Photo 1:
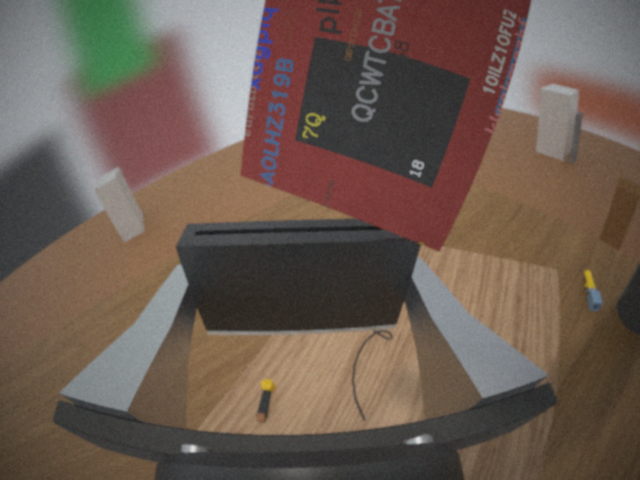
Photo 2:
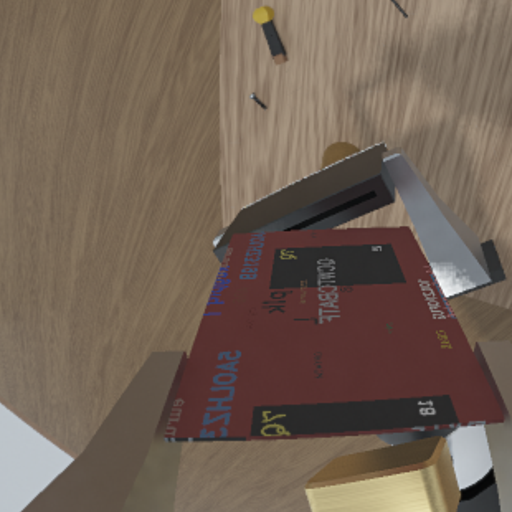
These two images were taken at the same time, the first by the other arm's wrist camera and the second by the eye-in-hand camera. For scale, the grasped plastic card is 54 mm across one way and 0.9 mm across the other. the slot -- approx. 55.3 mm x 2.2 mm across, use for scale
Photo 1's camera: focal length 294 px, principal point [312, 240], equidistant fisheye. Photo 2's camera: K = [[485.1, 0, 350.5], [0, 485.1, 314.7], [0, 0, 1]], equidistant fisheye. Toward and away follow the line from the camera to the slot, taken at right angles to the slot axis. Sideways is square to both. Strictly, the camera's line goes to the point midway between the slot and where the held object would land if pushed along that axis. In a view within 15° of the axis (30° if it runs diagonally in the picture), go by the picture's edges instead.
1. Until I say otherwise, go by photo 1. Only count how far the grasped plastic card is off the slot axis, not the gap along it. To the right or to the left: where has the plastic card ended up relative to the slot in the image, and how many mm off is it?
To the right, 8.9 mm
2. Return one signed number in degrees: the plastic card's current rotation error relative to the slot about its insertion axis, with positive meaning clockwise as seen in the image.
26
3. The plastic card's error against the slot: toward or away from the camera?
Toward
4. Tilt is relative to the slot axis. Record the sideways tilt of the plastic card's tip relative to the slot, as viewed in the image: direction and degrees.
Left, 11°
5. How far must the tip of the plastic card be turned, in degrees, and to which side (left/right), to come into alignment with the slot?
11 degrees, right
